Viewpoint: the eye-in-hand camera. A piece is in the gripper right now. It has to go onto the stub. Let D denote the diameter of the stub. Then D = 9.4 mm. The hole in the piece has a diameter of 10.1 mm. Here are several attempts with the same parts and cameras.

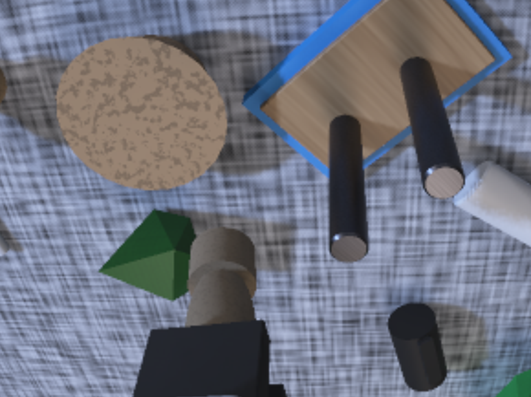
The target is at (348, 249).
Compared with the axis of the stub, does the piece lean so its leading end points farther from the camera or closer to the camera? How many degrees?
farther, 2°

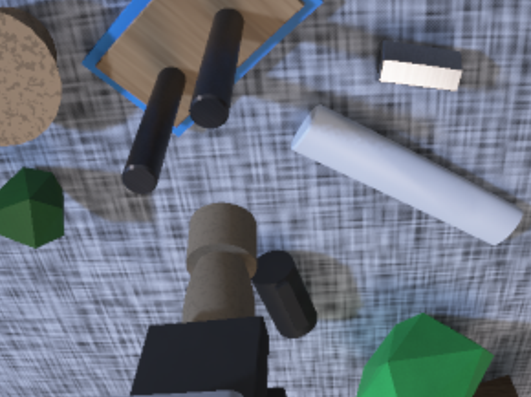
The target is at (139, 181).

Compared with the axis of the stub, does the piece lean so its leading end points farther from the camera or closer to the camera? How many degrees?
closer, 6°

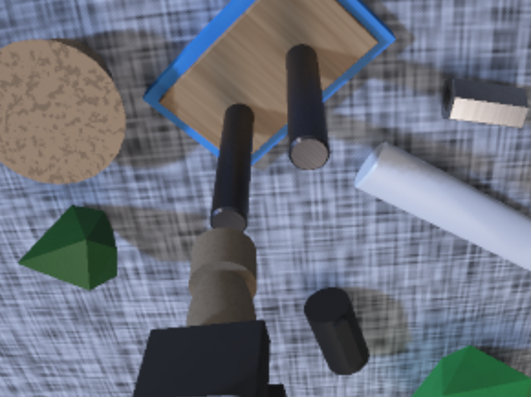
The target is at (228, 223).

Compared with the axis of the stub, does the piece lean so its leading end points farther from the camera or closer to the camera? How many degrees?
farther, 1°

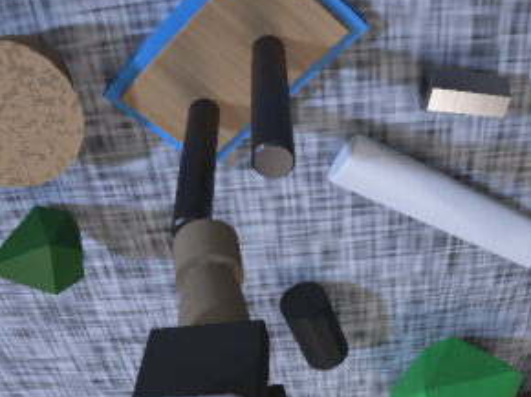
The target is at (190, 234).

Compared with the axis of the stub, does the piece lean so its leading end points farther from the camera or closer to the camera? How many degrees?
farther, 1°
